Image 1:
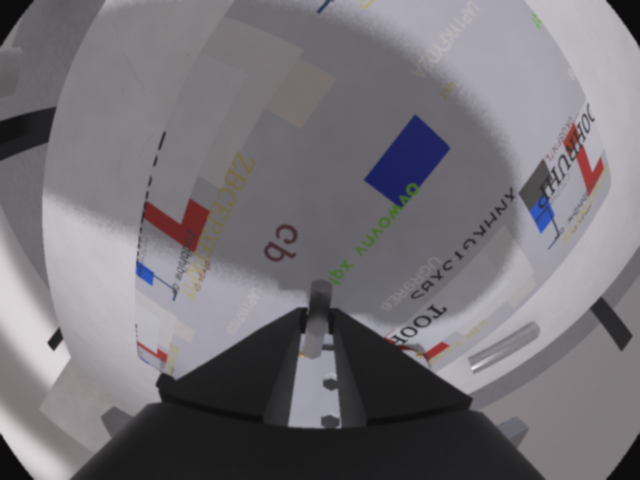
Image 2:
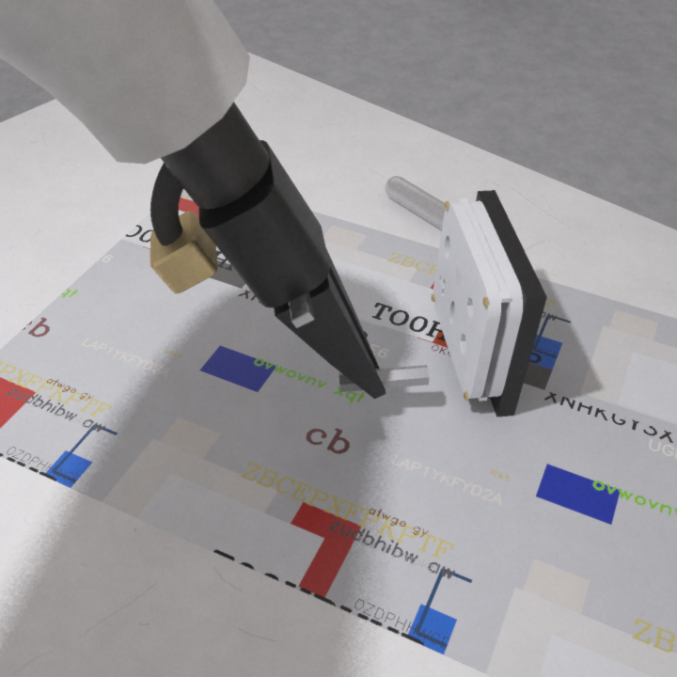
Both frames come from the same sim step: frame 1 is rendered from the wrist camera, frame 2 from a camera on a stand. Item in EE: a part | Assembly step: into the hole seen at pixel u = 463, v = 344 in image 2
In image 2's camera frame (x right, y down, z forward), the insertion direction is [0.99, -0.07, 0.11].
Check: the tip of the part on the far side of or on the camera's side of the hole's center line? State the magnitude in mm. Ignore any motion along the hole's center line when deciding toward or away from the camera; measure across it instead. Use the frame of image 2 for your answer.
camera's side, 3.3 mm
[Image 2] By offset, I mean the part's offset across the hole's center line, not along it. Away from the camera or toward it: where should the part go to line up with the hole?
Away from it
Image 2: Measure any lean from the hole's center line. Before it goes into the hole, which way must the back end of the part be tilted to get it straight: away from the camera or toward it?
The back end must be tilted 7.5° toward the camera.
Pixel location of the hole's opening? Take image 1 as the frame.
(331,382)
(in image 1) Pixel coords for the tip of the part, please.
(312,352)
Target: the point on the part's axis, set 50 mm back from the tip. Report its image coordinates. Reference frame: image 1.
(320,292)
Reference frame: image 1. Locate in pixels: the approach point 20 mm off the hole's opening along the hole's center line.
(333,369)
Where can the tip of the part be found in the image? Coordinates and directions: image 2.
(427,374)
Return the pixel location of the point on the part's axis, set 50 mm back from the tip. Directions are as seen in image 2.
(346,381)
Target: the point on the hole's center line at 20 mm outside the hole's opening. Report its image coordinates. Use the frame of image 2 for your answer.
(432,346)
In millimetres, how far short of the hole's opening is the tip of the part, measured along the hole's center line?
24.8 mm
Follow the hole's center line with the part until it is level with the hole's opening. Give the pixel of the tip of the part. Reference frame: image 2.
(467,371)
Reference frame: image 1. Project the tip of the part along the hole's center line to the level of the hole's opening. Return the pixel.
(312,369)
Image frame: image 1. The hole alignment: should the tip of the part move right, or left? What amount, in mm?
right, 14.8 mm
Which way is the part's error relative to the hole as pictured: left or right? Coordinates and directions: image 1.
Left
